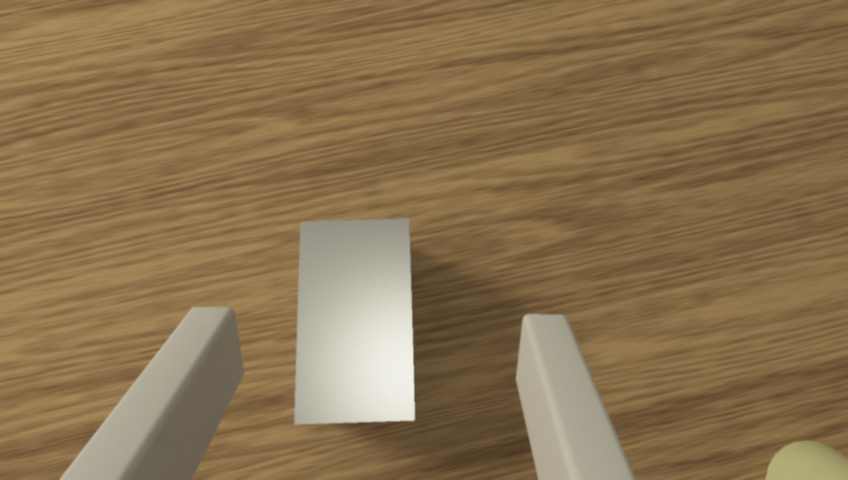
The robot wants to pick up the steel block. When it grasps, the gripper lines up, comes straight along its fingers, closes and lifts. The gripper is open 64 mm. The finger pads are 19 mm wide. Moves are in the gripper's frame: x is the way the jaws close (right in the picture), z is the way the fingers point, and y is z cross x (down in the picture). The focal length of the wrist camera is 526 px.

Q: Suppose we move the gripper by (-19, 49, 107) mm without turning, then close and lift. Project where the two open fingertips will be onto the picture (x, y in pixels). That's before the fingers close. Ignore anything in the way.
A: (289, 290) and (430, 293)

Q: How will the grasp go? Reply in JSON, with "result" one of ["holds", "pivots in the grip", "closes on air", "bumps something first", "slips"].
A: {"result": "holds"}

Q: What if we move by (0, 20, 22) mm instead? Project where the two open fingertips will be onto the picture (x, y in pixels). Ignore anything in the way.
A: (275, 354) and (500, 359)

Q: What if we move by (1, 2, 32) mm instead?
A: (283, 280) and (505, 284)
